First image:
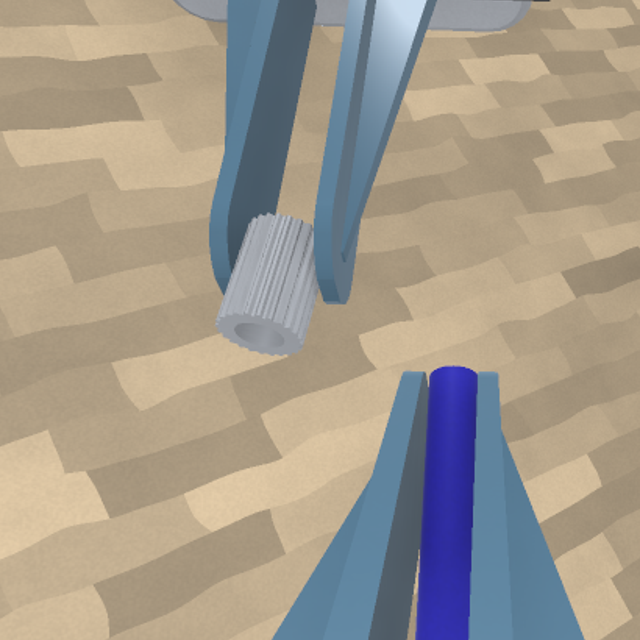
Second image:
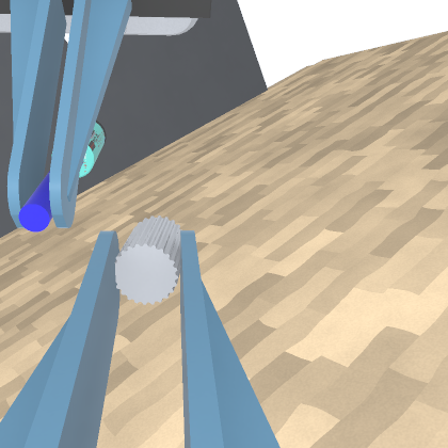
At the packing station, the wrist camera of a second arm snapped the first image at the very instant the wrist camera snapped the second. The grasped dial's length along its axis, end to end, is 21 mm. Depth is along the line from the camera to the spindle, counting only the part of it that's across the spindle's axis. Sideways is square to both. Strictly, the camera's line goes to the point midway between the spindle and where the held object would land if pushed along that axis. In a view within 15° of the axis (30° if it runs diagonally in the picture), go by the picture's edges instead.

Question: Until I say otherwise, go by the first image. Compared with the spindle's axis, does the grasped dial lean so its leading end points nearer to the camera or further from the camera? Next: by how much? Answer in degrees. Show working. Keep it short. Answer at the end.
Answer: Leading end at [259, 335]
20 mm back along its center line: [287, 244]
If it were straight, that would be at [276, 248]
The difference has a component of 6.6 px nearer to the camera
At about 3.34 px/mm, that's 6.6 / 3.34 = 2.0 mm
Its rear end leans asin(2.0 / 20) = 6° that way, so its leading end points further from the camera
So: 6 degrees further

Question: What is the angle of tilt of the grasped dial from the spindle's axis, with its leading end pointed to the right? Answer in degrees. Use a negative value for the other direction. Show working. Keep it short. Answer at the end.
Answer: Leading end at [259, 335]
20 mm back along its center line: [287, 244]
If it were straight, that would be at [276, 248]
The difference has a component of 12.0 px to the right
At about 5.51 px/mm, that's 12.0 / 5.51 = 2.2 mm
Its rear end leans asin(2.2 / 20) = 6° that way, so its leading end points to the left
So: -6

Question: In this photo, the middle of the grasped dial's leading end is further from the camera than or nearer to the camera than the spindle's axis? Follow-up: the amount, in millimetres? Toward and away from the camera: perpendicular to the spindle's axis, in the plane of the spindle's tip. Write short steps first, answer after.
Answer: The first image: leading end at [259, 335], spindle at [454, 378]
The second image: leading end at [158, 242], spindle at [34, 218]
Let g be the gap along the axis, d the offset away from the first image's camera, and s the offset to the right in the first image
s ≈ -33.7 mm
In the first image it looks 6.5 mm out along the axis: 0.86 g - 0.5 d - 0.08 s = 6.5
In the second image it looks -11.3 mm out along the axis: 0.44 g + 0.62 d + 0.65 s = -11.3
Solving: g = 10.2 mm, d = 9.9 mm
So: 9.9 mm further
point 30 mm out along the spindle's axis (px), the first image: [458, 242]
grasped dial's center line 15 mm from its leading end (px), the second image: [149, 264]
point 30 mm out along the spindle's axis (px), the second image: [2, 267]
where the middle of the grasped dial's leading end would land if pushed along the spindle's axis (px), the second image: [159, 227]
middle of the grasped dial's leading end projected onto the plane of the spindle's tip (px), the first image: [249, 385]
